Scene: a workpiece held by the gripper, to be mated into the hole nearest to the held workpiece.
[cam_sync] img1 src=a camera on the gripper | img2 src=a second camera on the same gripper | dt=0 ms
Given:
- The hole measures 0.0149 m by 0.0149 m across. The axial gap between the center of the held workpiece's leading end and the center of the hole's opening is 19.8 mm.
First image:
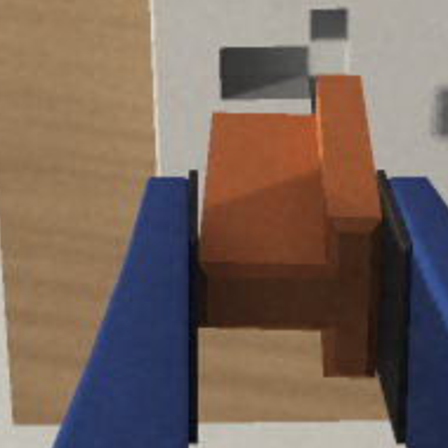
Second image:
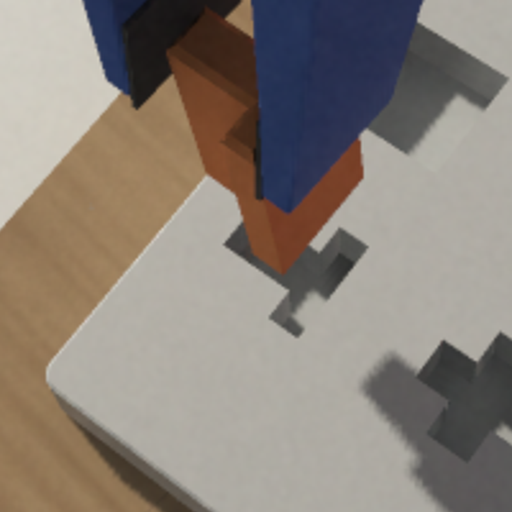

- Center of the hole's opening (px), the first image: (285, 72)
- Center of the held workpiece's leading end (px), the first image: (284, 138)
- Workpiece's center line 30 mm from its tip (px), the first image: (287, 289)
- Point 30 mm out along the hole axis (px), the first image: (296, 174)
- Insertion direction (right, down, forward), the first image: [0.03, -0.25, 0.97]
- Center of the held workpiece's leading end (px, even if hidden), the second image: (273, 192)
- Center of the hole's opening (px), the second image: (285, 258)
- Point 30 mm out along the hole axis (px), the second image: (277, 156)
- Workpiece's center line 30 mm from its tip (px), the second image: (244, 73)
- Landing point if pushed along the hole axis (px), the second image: (279, 257)
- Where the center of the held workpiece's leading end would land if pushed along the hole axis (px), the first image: (278, 75)

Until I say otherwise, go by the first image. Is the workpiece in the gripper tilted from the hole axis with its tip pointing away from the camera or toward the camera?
Toward

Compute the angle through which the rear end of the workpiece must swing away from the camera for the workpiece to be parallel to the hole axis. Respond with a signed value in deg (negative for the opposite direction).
-2.8

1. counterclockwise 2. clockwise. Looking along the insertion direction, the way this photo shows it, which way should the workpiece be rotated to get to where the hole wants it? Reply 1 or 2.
1

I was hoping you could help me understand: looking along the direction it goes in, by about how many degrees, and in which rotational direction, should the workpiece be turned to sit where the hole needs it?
1.8° counterclockwise

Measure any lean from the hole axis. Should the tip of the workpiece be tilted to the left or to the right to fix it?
The tip should be tilted to the left.

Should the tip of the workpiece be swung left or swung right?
It should be swung left.
